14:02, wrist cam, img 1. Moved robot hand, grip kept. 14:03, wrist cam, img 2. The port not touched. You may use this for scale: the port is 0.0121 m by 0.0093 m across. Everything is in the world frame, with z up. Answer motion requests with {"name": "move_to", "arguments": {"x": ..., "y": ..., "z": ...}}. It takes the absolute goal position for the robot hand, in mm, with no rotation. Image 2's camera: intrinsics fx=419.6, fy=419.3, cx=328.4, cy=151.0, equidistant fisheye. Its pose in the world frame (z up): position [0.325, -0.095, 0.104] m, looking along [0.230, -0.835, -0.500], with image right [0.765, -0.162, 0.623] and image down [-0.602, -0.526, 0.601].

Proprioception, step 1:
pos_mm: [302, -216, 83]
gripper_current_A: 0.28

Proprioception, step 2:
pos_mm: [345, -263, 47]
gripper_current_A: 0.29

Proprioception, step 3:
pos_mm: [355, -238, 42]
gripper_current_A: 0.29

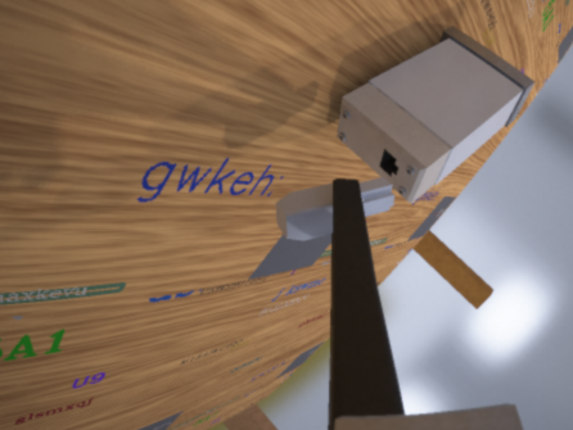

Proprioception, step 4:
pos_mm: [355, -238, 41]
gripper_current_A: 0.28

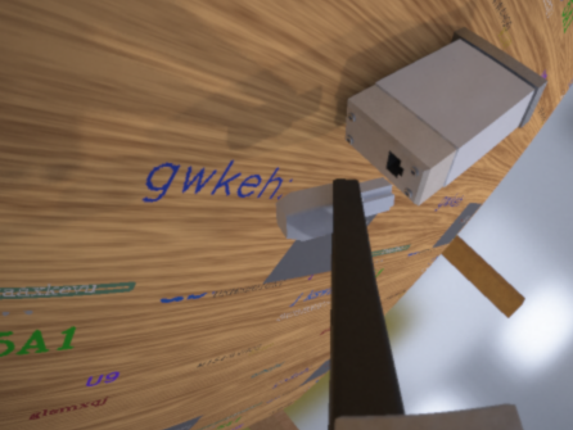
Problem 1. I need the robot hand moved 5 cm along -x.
{"name": "move_to", "arguments": {"x": 305, "y": -238, "z": 41}}

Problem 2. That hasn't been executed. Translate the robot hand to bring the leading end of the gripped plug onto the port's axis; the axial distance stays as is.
{"name": "move_to", "arguments": {"x": 355, "y": -238, "z": 32}}
